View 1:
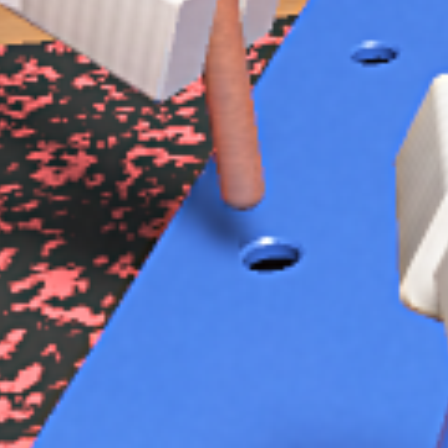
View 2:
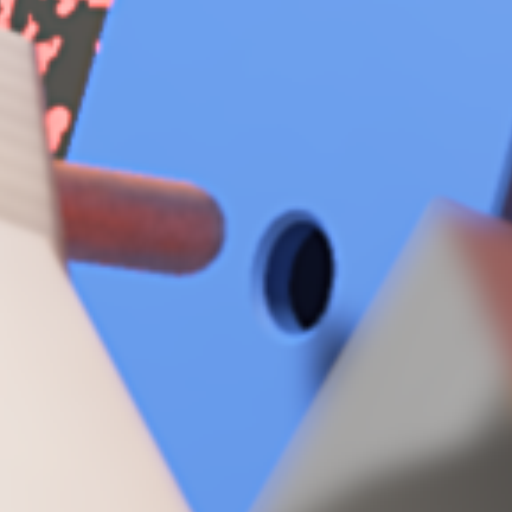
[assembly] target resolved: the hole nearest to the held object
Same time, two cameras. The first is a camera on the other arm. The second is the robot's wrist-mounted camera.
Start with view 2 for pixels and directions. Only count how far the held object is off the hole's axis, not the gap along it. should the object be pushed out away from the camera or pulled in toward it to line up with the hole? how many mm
pushed out away from the camera, 2.3 mm
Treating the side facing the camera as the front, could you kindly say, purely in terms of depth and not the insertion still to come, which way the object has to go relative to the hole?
Toward the back
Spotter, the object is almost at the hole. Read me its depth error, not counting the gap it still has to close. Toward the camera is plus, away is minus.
+2.3 mm
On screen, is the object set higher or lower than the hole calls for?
higher
